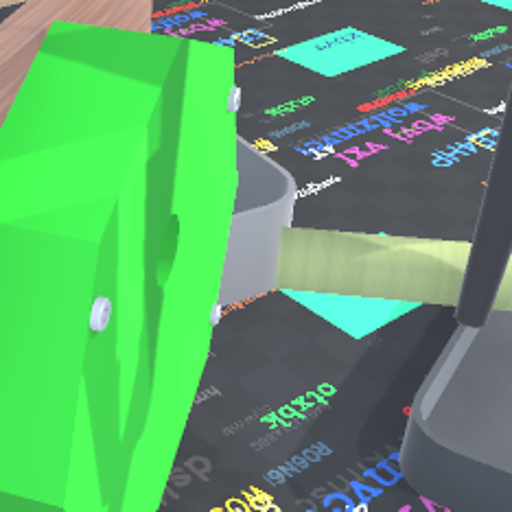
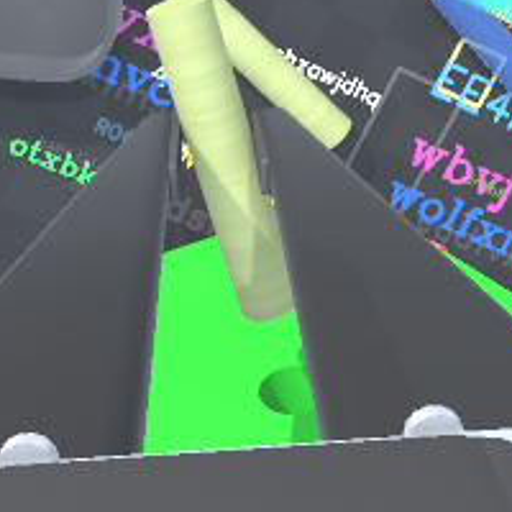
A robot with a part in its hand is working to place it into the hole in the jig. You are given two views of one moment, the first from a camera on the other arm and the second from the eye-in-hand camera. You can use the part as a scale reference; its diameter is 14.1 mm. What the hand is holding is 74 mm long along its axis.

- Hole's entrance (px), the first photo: [168, 250]
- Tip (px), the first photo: [278, 257]
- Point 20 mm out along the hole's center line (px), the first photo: [253, 267]
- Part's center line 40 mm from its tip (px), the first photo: [462, 274]
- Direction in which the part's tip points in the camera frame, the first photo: [-0.98, -0.11, 0.16]
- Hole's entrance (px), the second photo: [294, 389]
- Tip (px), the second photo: [269, 302]
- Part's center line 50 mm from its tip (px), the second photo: [209, 106]
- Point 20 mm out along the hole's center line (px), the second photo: [285, 315]
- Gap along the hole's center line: 24.8 mm
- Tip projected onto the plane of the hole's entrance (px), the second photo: [281, 395]
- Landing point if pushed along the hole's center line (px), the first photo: [172, 237]
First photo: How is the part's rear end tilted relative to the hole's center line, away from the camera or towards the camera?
Away
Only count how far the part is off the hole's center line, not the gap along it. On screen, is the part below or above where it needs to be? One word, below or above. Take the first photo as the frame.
above
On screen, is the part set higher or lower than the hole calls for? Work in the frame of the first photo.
higher
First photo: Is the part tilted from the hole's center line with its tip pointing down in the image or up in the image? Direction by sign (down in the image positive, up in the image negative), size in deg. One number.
6
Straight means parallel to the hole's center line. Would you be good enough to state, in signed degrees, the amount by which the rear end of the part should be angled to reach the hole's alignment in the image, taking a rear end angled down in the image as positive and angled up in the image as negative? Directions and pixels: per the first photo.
+6°
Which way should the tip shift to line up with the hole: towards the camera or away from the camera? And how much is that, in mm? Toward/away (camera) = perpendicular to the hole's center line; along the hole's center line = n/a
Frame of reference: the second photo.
Away, 1.7 mm
